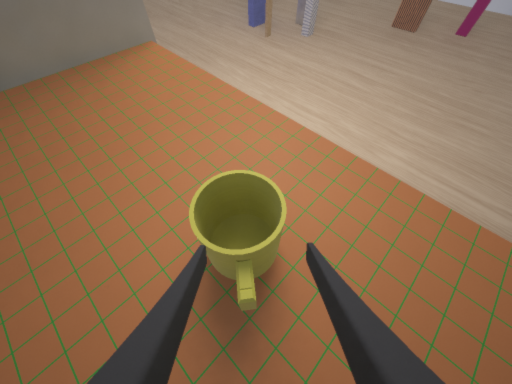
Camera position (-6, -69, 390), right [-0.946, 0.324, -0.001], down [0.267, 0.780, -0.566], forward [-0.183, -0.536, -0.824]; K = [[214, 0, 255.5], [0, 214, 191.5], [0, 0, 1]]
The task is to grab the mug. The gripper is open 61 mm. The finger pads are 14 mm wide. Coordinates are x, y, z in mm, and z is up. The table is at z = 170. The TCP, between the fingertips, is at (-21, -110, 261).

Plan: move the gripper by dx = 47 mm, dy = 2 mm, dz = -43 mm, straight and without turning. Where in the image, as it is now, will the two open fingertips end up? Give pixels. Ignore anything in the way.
(154, 296) and (237, 294)

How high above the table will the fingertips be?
48 mm

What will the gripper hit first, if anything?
The mug
